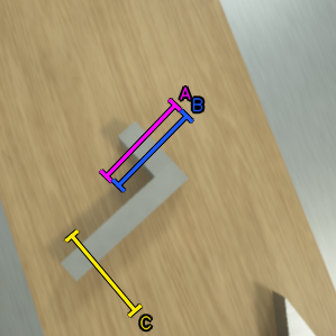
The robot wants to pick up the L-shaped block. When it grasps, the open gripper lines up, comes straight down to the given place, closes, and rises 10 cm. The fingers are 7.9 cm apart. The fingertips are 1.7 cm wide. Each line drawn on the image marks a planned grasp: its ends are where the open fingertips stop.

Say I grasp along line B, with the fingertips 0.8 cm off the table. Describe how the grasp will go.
It's held firmly, and lifts cleanly.
